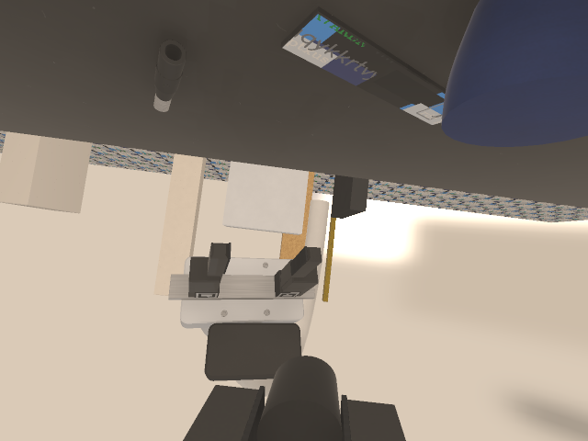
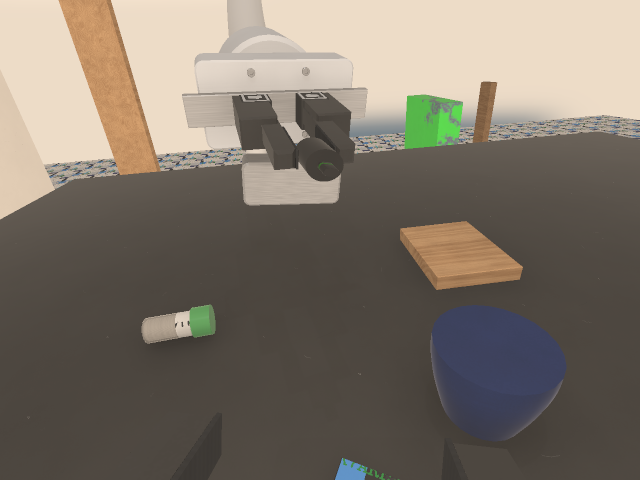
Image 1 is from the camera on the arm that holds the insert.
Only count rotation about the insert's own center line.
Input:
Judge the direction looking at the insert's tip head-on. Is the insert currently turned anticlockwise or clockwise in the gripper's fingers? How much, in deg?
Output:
clockwise, 12°
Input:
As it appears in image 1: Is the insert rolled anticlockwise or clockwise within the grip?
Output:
anticlockwise
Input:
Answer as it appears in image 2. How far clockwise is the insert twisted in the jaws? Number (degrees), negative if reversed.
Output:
12
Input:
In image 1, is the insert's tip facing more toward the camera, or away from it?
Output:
away
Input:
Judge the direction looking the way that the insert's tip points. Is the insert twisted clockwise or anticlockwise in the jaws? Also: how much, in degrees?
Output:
anticlockwise, 12°
